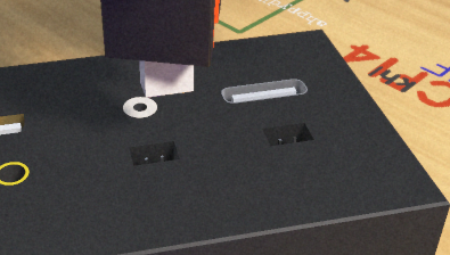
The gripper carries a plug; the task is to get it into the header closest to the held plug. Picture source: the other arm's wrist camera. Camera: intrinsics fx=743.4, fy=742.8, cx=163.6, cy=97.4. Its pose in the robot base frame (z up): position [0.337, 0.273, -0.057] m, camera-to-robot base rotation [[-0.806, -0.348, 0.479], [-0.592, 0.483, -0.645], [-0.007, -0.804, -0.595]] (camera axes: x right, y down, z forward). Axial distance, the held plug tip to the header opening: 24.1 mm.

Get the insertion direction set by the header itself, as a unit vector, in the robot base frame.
[0.00, 0.00, -1.00]
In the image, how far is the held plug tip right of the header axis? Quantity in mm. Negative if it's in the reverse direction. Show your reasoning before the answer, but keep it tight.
Lower end at (166, 87), header at (154, 153)
Gap along the axis ≈ 24.1 mm
Pushed straight in, it lands at (167, 164)
Its miss has a component of 12.9 px right
Scale that way ≈ 3.88 px/mm
Offset = 12.9 / 3.88 = 3.3 mm
Final answer: 3.3
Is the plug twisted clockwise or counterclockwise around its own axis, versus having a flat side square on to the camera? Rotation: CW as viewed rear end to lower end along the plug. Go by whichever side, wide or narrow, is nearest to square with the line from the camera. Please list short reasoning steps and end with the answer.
Across its lower end, its midline runs from (143, 90) to (190, 84)
Square to the camera, that would run from (142, 88) to (190, 87)
So it's rolled about 12° counterclockwise
Final answer: Counterclockwise
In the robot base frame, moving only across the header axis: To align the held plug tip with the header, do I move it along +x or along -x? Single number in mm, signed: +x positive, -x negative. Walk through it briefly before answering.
Move right ≈ -3.3 mm, along [-0.80, -0.60, 0.00]
Move farther from the camera ≈ 4.4 mm, along [0.60, -0.80, 0.00]
x: -3.3 × -0.8 + 4.4 × 0.6 = 5.3 mm
Final answer: 5.3
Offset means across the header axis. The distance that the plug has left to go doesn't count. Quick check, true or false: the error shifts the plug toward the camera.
True
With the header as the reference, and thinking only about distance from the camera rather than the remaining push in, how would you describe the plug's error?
Closer to the camera than the target
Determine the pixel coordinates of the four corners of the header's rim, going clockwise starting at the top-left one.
(128, 147), (173, 141), (179, 159), (133, 165)
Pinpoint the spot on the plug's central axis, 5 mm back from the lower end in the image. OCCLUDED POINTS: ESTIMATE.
(166, 69)
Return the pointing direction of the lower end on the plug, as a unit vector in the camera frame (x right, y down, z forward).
[0.02, 0.84, 0.54]
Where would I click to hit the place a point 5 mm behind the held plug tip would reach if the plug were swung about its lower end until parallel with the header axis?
(166, 70)
